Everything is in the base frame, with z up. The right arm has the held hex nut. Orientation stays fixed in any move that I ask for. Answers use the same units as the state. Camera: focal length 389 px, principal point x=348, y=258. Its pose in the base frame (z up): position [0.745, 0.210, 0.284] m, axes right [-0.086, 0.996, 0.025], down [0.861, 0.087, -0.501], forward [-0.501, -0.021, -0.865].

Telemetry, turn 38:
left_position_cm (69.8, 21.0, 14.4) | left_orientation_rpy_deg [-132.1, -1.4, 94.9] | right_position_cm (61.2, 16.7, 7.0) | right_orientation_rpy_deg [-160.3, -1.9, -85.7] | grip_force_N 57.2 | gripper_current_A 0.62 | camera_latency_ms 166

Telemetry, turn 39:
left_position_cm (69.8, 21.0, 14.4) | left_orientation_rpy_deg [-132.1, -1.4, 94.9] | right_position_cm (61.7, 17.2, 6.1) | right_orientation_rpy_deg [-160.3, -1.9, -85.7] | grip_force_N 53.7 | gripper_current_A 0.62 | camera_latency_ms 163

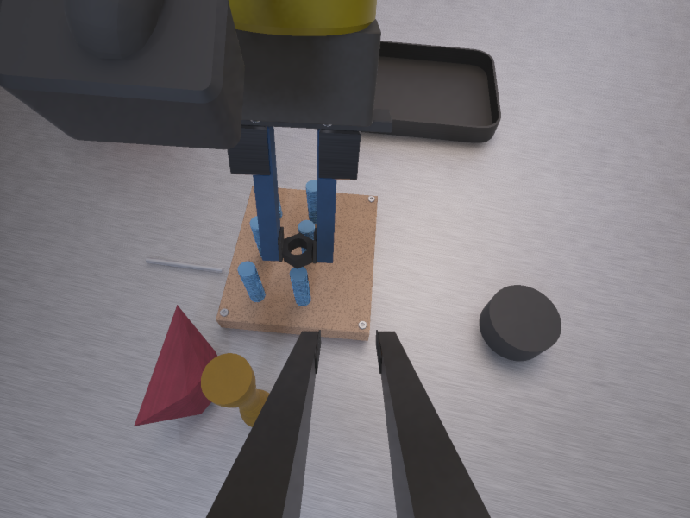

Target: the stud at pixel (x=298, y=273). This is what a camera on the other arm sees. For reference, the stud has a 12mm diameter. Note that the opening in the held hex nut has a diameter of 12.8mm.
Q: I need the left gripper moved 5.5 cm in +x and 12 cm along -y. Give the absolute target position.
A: (75.3, 9.0, 14.4)
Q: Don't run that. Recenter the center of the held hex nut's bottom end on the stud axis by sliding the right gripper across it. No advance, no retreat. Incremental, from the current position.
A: (1.3, 0.1, 0.0)
